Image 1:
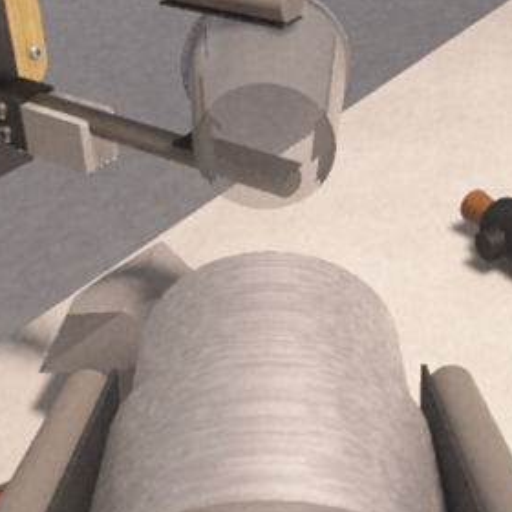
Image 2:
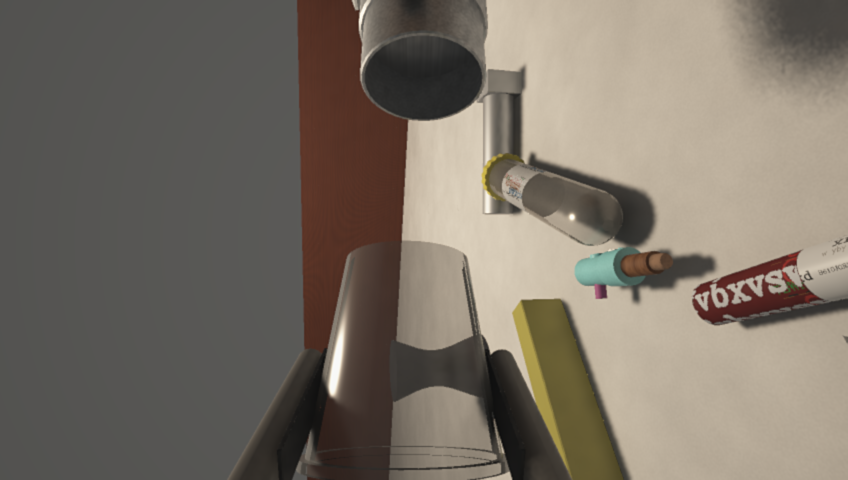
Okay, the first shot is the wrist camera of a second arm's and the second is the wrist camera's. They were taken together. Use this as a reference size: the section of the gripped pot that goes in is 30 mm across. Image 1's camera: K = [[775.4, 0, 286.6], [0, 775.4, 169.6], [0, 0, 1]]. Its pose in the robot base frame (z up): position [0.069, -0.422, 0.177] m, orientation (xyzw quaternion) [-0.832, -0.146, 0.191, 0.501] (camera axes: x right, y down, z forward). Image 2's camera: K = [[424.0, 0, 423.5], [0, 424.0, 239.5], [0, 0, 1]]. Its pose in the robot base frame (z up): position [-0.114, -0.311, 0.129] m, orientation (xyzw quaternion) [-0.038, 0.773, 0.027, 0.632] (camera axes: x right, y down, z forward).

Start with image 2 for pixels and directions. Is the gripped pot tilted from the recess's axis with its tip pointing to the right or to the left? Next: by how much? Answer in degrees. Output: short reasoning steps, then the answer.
Tip at [407, 262]
30 mm back along its center line: [405, 389]
If it were straight, that would be at [405, 389]
The difference has a component of 0.0 px to the left
At about 4.47 px/mm, that's 0.0 / 4.47 = 0.0 mm
Its back end leans asin(0.0 / 30) = 0° that way
So: 0°
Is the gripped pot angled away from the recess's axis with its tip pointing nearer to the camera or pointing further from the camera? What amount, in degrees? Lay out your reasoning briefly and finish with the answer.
If it were straight, the gripped pot would be seen about 72° from end-on
It's seen about 72° from end-on
Its back end leans 72 - 72 = 0°
So: 0°
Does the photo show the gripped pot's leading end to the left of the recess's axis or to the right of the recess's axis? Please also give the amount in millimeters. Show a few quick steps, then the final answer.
Tip at [407, 262], recess at [423, 82]
Gap along the axis ≈ 57.6 mm
Pushed straight in, it lands at [410, 78]
Its miss has a component of 12.9 px to the left
Scale that way ≈ 3.33 px/mm
Offset = 12.9 / 3.33 = 3.9 mm
So: 3.9 mm left
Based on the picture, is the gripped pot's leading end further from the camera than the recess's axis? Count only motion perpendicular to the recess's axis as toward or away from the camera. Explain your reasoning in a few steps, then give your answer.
Image 2: tip at [407, 262], recess at [423, 82]
Image 1: tip at [264, 149], recess at [270, 353]
Let g be the gap along the axis, d the offset away from image 2's camera, and s the offset to the right in image 2
s ≈ -3.9 mm
In image 2 it looks 42.0 mm out along the axis: 0.75 g + 0.66 d + 0.01 s = 42.0
In image 1 it looks -1.7 mm across the axis (right is positive): 1.0 d + 0.02 s = -1.7
Solving: g = 57.5 mm, d = -1.6 mm
So: no
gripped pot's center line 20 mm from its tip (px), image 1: [266, 108]
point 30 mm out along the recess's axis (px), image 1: [272, 238]
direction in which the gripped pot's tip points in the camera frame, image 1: [0.01, 0.49, -0.87]
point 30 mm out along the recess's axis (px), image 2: [423, 169]
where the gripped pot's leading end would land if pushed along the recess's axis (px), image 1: [259, 334]
